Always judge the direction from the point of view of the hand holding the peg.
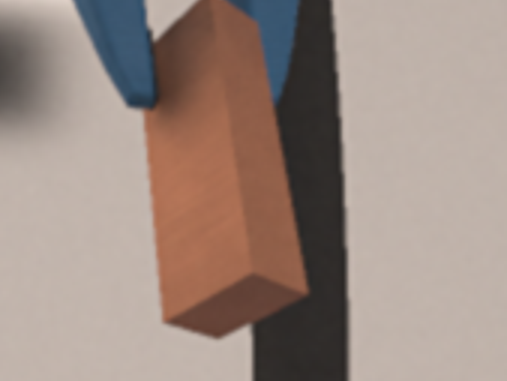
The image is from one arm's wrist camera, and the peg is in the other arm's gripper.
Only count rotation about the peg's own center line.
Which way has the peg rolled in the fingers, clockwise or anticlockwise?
anticlockwise
